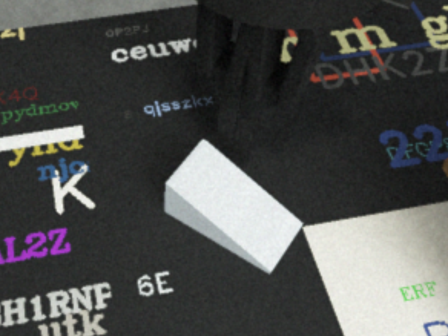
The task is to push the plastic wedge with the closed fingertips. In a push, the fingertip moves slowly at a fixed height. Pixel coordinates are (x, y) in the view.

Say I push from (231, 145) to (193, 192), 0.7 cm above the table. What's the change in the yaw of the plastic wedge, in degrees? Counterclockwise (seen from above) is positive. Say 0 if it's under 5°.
35
